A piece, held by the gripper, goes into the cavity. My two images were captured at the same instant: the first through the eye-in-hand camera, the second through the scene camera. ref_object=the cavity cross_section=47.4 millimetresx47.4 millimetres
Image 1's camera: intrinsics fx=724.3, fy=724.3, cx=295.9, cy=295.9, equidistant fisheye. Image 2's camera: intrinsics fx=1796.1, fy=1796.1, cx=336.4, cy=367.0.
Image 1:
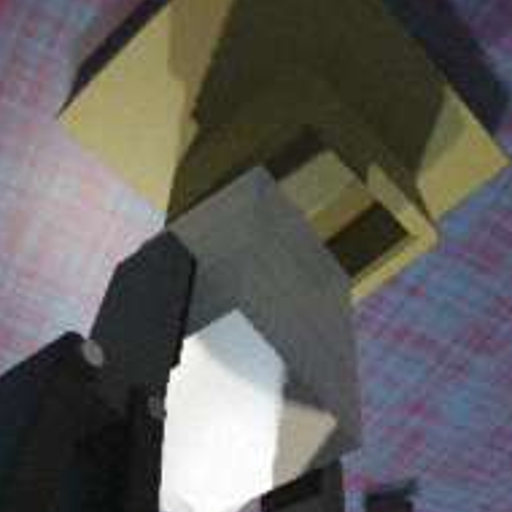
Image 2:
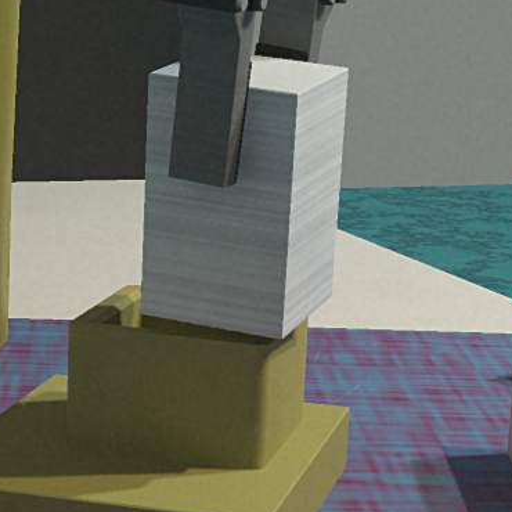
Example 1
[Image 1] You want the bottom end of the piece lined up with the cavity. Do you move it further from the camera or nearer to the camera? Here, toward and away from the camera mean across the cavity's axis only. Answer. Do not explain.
Nearer

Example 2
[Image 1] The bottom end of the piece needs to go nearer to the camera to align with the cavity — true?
Yes

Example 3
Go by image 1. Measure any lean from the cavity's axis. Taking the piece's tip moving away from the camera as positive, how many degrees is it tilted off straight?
3°

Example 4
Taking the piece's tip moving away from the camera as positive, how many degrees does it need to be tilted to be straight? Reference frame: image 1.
-3°

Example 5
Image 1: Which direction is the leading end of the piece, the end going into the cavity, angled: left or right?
right

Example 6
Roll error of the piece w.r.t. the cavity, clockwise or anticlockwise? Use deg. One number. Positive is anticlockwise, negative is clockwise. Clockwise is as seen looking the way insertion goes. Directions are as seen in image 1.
-7

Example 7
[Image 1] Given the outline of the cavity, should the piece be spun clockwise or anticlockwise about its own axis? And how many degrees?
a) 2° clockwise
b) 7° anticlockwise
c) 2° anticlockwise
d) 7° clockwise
b
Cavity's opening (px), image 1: (302, 234)
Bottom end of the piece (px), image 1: (245, 260)
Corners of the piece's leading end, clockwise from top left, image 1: (140, 243), (261, 162), (350, 277), (232, 344)
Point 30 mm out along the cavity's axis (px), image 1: (310, 292)
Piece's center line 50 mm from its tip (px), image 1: (228, 364)
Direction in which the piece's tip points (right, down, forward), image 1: [0.02, -0.54, 0.84]
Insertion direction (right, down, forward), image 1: [-0.06, -0.58, 0.81]
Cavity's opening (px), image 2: (193, 312)
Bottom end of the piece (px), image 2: (238, 305)
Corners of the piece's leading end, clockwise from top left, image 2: (140, 314), (198, 274), (331, 297), (282, 340)
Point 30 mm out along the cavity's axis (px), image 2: (197, 217)
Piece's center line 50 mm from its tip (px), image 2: (247, 144)
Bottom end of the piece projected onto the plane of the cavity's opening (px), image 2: (237, 323)
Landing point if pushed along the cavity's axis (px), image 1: (245, 250)
